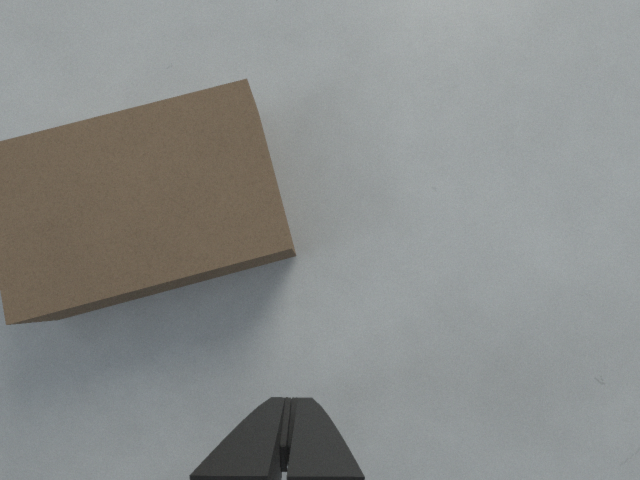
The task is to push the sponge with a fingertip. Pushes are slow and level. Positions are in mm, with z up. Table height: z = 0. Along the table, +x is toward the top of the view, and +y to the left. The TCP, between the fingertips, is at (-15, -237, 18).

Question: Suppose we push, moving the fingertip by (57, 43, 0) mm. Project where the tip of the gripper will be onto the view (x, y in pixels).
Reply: (174, 244)

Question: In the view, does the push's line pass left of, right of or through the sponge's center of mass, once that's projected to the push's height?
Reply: Through it

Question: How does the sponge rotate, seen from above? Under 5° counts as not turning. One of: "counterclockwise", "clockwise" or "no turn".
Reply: no turn

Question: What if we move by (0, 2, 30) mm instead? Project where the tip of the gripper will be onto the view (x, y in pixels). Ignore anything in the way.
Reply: (277, 440)

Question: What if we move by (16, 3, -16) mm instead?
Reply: (288, 355)

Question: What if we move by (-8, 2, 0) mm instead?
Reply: (284, 433)

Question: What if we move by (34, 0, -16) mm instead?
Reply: (295, 306)
